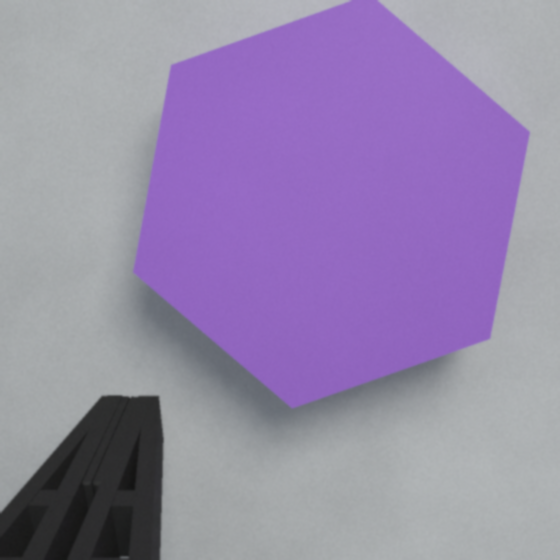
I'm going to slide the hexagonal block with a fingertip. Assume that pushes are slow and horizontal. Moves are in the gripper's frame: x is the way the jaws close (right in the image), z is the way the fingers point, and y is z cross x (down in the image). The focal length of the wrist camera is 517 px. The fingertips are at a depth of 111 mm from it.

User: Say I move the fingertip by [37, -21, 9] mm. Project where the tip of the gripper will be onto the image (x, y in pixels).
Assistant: [304, 311]

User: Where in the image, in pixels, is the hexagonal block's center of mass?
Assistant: [327, 206]

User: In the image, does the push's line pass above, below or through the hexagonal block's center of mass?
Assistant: Below it

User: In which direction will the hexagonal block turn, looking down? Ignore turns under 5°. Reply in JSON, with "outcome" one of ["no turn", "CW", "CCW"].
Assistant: {"outcome": "CCW"}

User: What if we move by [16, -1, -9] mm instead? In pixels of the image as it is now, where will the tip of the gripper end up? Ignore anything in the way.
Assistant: [202, 440]

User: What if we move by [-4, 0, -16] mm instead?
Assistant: [89, 473]
